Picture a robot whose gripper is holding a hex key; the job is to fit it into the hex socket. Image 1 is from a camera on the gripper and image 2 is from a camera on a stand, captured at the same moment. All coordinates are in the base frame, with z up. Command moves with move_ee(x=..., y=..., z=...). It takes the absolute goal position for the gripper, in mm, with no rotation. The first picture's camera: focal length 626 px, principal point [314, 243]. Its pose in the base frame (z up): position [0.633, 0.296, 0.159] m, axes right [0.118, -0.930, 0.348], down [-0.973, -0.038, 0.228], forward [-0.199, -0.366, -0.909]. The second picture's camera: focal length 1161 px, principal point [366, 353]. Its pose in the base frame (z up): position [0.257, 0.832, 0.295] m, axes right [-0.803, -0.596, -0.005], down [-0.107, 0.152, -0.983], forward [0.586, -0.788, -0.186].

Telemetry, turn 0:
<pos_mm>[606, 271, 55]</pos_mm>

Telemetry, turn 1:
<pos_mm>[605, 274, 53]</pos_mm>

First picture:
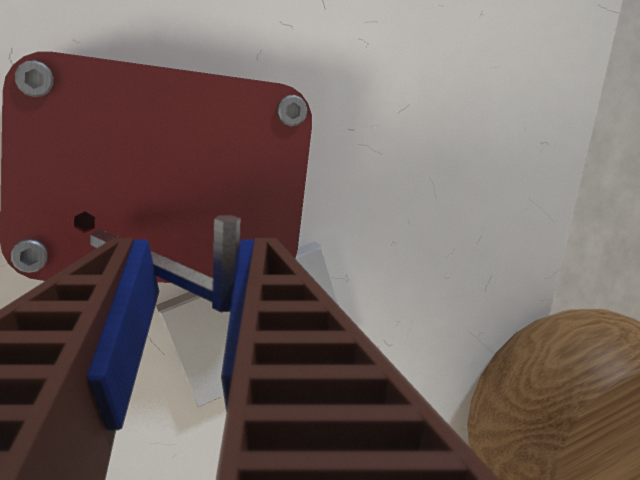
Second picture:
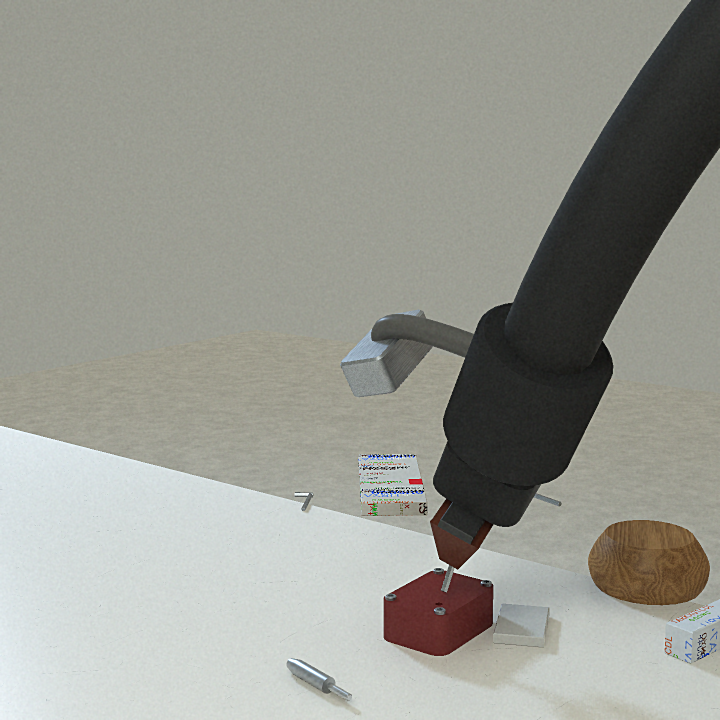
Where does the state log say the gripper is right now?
[605, 274, 53]

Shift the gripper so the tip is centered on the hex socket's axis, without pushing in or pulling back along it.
move_ee(x=607, y=276, z=53)
